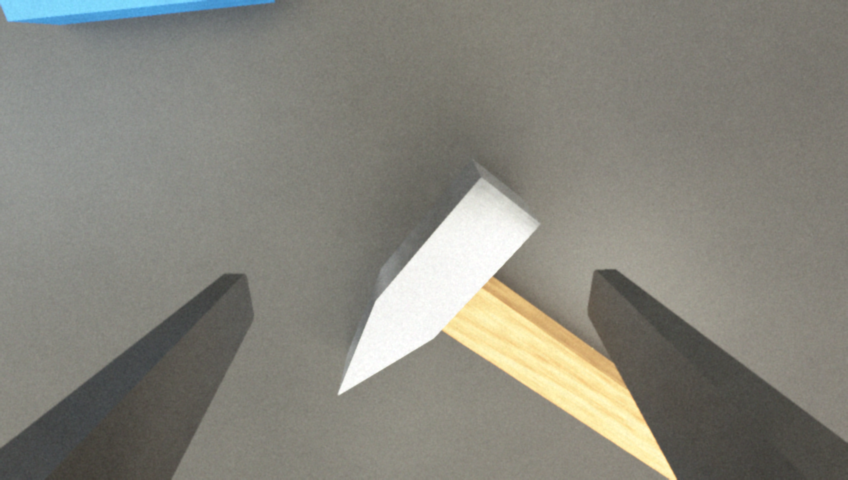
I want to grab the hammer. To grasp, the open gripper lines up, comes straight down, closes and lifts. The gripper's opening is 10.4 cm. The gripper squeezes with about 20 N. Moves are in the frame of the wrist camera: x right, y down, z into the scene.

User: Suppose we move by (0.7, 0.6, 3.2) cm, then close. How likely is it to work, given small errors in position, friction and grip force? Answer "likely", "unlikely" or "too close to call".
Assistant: too close to call

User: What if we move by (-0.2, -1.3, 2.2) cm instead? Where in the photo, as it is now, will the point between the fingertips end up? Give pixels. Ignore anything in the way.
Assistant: (415, 249)

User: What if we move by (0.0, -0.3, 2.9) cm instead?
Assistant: (421, 277)

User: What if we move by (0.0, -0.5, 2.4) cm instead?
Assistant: (421, 271)

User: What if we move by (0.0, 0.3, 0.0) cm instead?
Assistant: (421, 304)

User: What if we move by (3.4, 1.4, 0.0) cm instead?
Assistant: (530, 340)

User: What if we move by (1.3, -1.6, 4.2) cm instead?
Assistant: (454, 241)

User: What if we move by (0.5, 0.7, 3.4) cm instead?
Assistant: (434, 301)
